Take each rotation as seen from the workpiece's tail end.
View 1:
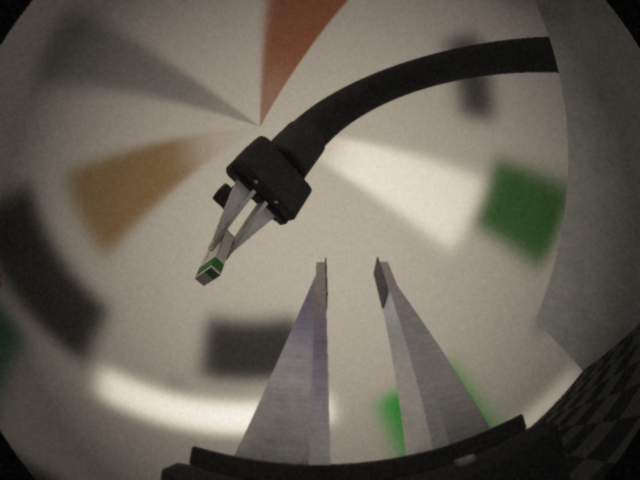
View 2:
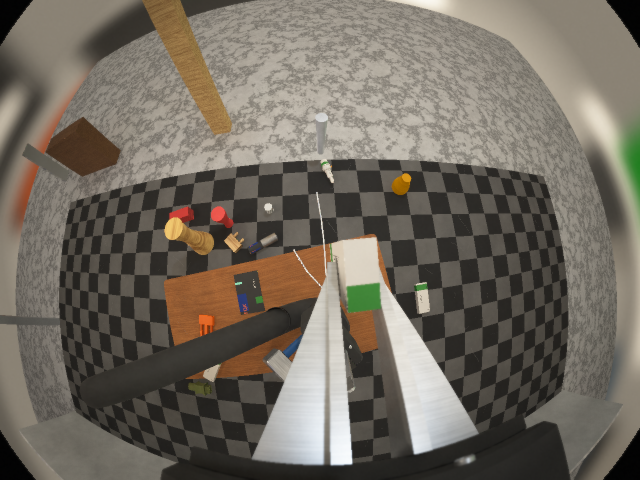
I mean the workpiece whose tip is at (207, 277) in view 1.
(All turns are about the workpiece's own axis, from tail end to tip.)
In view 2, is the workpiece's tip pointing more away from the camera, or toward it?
Away
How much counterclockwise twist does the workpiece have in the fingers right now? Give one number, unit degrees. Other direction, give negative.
+4.8
